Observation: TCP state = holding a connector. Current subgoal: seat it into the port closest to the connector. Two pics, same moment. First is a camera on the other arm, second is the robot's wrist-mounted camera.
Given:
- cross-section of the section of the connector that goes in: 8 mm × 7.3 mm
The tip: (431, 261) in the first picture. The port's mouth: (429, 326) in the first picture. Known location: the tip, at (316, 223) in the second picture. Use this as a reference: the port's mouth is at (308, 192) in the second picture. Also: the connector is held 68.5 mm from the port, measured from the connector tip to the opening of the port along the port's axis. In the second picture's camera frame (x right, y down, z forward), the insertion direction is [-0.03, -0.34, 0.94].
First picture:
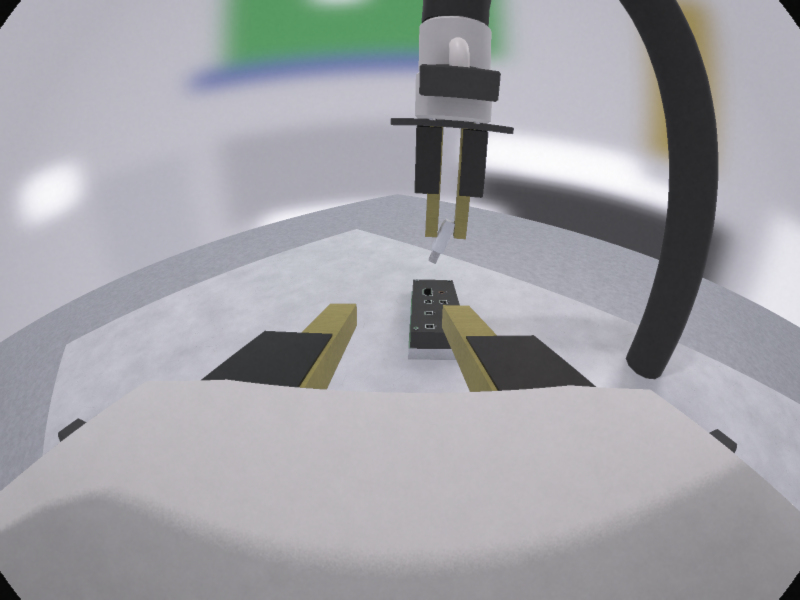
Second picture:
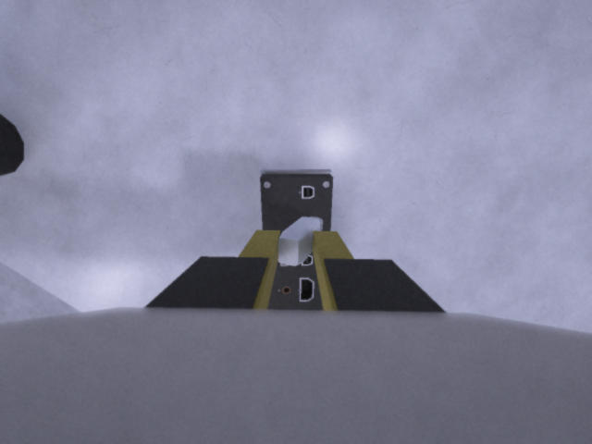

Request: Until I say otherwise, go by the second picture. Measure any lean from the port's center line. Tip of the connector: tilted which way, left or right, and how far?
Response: 21.8° to the right
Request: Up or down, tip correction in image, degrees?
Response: Up 1.8°
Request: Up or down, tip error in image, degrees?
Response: Down 1.8°
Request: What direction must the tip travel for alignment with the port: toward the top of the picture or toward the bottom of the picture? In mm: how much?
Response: Up, 2.7 mm
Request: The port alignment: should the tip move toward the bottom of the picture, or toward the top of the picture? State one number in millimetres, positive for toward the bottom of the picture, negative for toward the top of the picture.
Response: -2.7
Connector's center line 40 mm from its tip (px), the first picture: (449, 223)
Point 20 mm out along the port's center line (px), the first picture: (430, 308)
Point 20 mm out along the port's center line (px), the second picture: (310, 198)
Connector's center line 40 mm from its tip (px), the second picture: (289, 250)
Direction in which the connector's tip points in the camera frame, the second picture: [0.34, -0.29, 0.89]
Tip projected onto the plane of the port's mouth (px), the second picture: (307, 195)
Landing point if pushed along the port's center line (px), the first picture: (429, 325)
